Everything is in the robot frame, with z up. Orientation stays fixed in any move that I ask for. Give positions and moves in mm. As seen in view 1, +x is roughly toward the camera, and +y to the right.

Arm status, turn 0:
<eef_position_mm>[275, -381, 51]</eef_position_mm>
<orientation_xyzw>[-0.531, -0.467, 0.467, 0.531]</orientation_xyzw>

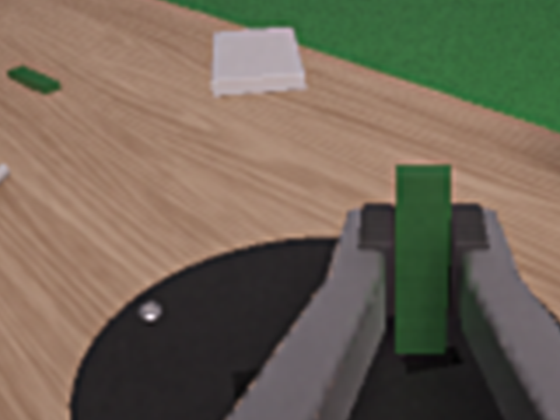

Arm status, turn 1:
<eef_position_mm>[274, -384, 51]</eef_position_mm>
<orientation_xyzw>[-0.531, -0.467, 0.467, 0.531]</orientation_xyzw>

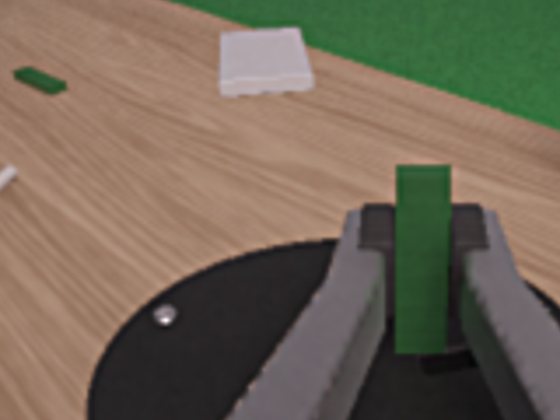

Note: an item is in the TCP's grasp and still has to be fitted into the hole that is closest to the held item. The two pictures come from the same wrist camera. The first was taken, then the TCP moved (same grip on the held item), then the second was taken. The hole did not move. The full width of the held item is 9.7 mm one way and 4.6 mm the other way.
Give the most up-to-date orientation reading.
[-0.531, -0.467, 0.467, 0.531]
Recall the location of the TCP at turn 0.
[275, -381, 51]
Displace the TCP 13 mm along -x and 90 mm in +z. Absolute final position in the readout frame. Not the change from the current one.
[261, -384, 141]
